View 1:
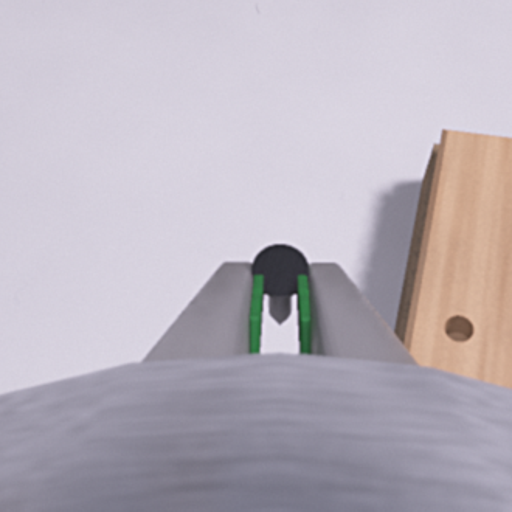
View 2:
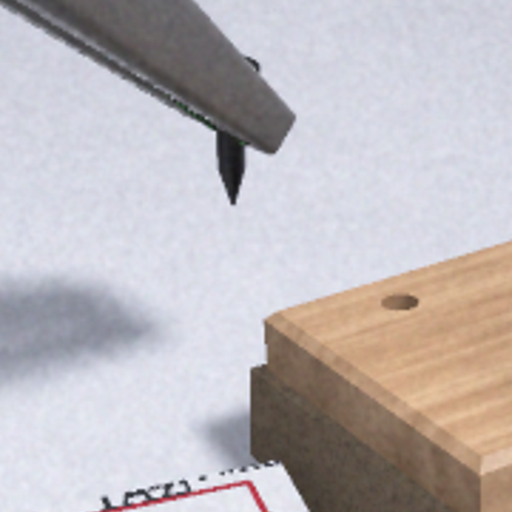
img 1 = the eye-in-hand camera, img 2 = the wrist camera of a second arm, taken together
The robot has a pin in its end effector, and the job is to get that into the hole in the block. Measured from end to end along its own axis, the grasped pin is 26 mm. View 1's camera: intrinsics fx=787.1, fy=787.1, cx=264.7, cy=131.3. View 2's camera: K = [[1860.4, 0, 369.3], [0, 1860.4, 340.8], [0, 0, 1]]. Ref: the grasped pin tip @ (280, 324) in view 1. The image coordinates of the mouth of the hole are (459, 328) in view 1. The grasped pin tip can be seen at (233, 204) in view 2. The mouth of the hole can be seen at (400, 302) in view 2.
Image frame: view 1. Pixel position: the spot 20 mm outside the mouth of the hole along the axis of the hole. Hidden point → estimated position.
(465, 284)
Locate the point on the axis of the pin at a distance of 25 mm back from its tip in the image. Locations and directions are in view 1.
(280, 272)
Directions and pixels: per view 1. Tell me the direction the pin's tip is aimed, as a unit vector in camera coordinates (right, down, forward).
[0.01, 0.59, 0.81]
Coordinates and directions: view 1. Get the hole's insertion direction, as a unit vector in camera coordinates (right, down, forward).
[0.13, 0.63, 0.77]
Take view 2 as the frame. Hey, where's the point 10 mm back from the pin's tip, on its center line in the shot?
(231, 153)
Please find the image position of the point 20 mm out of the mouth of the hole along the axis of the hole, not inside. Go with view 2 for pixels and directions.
(395, 189)
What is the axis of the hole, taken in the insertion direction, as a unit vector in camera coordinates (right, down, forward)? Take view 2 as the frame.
[0.04, 0.89, 0.45]
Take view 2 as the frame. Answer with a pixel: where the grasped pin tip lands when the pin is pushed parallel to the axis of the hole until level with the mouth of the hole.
(236, 247)
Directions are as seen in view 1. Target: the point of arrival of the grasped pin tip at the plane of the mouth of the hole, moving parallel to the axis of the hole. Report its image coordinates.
(284, 340)
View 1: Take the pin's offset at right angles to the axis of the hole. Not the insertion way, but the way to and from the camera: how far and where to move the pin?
1.3 mm farther from the camera
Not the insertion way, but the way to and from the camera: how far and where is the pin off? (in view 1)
1.3 mm too close to the camera
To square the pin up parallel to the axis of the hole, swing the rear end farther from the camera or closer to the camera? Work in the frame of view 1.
Farther
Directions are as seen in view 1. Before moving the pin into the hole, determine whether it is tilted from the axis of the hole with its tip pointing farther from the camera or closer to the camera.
Farther
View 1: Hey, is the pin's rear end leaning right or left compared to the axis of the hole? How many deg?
Right, 7 degrees
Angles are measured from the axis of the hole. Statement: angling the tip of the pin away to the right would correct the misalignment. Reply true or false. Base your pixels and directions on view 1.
true
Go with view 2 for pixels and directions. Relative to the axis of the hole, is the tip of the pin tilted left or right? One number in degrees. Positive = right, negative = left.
-2
